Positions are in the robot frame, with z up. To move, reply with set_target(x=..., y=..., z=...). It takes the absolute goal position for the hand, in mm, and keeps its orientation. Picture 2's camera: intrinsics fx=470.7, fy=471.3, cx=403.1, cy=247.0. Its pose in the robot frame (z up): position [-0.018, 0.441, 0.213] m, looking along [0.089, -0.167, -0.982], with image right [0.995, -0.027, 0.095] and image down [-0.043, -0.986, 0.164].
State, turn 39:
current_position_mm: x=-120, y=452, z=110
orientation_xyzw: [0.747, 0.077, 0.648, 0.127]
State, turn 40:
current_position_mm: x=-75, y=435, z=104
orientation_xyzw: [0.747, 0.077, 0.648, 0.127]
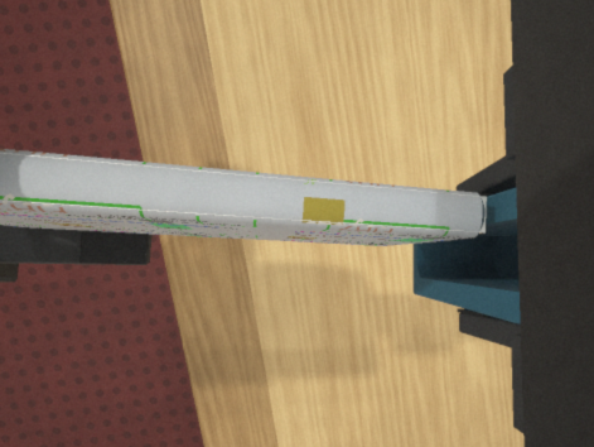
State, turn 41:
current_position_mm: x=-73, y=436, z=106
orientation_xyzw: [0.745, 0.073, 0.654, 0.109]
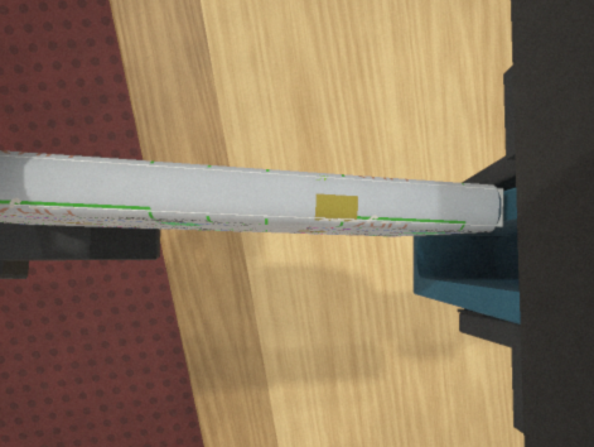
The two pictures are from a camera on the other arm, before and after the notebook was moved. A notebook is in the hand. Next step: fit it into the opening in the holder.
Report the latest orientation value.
[0.745, 0.073, 0.654, 0.109]
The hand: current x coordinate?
-73
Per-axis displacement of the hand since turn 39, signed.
x=47, y=-16, z=-4
